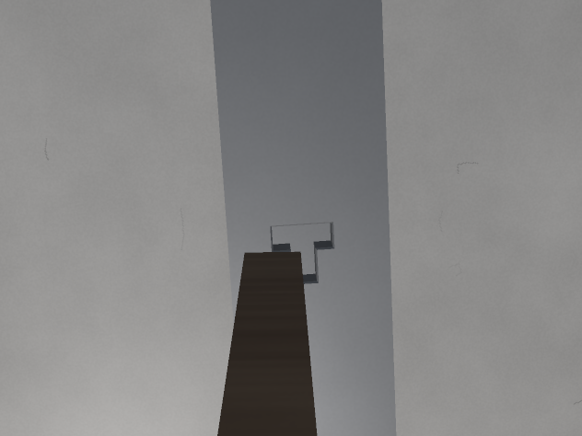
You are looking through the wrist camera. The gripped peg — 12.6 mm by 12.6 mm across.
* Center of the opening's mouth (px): (303, 254)
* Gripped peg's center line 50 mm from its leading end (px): (269, 416)
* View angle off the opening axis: 22 deg
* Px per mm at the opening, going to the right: 4.2
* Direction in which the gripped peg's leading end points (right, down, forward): [0.01, -0.15, 0.99]
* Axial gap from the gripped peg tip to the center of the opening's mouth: 8.6 mm
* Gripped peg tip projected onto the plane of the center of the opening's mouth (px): (272, 263)
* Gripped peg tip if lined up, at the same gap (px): (306, 268)
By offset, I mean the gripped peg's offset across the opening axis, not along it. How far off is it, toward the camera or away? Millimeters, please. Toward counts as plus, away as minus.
-1.2 mm
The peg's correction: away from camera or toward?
Toward the camera.
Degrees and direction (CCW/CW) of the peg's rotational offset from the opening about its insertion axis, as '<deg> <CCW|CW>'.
2 CW
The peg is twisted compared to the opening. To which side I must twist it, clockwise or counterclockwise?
Counterclockwise
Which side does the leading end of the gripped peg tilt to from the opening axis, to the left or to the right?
Right
